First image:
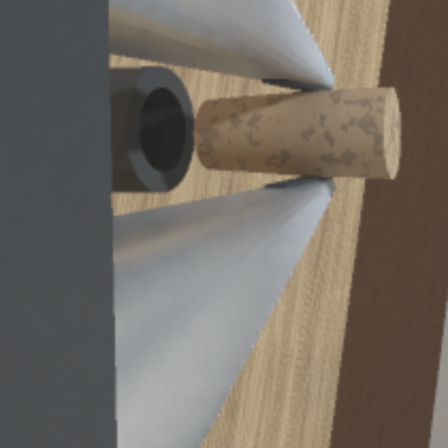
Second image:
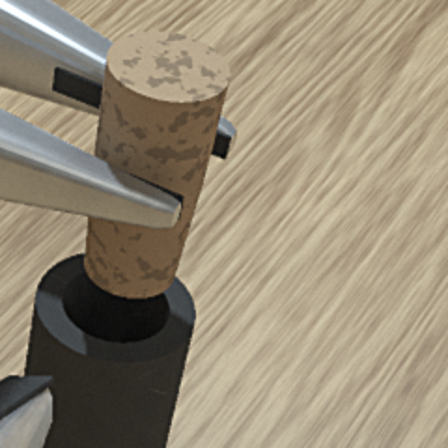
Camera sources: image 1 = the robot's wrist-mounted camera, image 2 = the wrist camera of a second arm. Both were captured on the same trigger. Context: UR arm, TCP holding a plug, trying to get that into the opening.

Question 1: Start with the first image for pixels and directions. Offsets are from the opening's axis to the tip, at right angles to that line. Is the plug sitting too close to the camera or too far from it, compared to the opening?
Too far

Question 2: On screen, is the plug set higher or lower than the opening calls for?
lower

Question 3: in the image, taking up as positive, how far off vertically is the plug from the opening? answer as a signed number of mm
-1.1 mm

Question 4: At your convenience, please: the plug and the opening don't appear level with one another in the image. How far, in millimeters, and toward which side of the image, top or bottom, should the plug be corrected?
Toward the top, 1.1 mm
